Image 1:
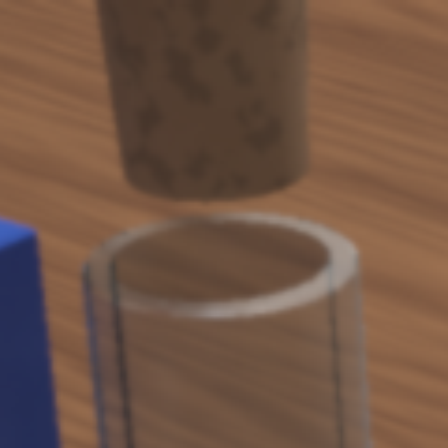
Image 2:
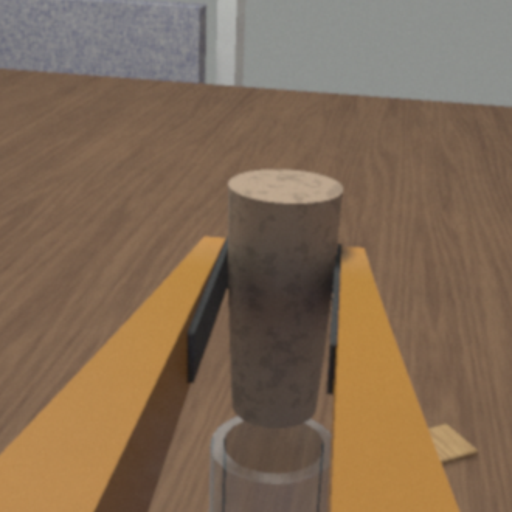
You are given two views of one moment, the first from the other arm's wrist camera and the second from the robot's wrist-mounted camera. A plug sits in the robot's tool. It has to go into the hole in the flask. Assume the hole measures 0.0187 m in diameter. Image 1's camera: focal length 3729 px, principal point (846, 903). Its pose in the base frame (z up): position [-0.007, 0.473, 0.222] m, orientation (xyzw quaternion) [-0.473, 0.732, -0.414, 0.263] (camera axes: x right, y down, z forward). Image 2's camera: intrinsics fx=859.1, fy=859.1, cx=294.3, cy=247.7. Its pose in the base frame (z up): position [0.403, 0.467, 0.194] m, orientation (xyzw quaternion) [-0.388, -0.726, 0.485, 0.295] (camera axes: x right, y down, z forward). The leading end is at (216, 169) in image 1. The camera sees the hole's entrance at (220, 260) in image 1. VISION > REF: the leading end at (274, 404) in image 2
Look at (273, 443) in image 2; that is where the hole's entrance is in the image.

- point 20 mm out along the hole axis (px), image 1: (201, 31)
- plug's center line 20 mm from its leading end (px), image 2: (279, 305)
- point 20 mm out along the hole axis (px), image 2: (278, 347)
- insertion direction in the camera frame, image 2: [-0.05, 0.93, 0.36]
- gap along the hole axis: 8.1 mm
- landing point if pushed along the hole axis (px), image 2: (272, 442)
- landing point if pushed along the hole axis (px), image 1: (224, 260)
